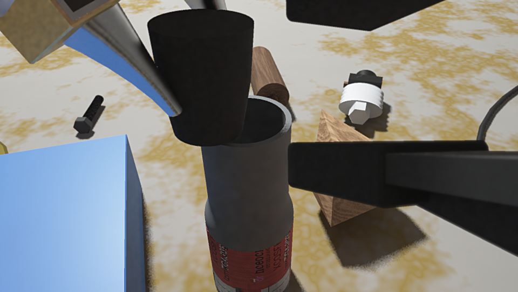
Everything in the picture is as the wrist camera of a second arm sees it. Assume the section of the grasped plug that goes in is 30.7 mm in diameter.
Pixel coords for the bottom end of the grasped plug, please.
(208, 127)

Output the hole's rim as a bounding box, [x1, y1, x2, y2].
[203, 97, 285, 143]

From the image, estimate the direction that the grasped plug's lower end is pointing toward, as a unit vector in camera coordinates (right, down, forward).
[-0.02, 0.83, 0.55]

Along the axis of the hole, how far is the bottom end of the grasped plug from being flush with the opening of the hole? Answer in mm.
1.1 mm

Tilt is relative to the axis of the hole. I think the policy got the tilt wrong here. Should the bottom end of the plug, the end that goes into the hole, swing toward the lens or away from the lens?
away

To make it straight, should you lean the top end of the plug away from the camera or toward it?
toward

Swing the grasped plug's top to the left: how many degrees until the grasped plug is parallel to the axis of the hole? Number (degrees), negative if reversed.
2

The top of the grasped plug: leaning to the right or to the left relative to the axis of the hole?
right

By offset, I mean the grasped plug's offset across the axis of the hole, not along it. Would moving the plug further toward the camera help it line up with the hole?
No

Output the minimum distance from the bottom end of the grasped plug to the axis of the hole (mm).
14.7 mm
